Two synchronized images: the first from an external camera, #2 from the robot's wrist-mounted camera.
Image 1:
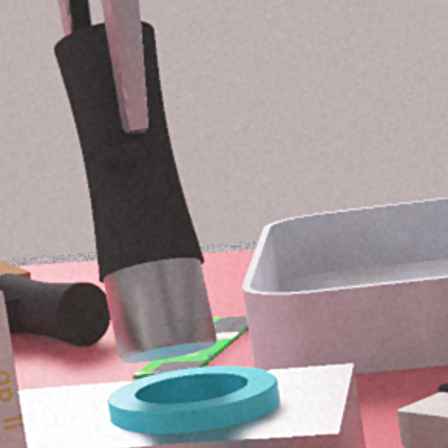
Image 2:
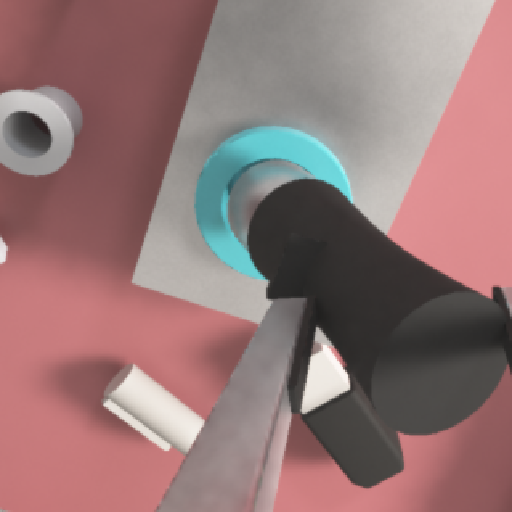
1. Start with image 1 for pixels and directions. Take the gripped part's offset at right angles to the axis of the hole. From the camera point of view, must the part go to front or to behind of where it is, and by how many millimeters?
To behind, 1.0 mm
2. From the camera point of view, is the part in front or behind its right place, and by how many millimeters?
In front, 1.0 mm
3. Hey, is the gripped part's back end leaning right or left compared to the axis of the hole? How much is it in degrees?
Left, 3.0°
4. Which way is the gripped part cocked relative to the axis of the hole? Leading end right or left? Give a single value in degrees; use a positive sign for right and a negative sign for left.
3.0
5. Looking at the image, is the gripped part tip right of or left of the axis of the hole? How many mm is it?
Left, 3.8 mm
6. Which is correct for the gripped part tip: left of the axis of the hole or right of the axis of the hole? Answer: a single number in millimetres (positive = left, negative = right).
3.8
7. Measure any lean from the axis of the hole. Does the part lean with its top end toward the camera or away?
away
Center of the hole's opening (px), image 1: [190, 387]
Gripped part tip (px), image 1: [168, 352]
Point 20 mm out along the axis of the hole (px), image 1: [178, 304]
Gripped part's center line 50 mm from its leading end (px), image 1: [126, 149]
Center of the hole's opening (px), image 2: [275, 210]
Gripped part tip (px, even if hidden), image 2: [273, 207]
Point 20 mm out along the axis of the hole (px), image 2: [274, 238]
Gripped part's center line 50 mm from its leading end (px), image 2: [363, 291]
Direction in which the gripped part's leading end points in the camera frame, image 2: [-0.47, -0.45, 0.76]
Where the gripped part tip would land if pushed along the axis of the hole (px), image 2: [273, 195]
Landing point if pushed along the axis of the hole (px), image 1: [174, 391]
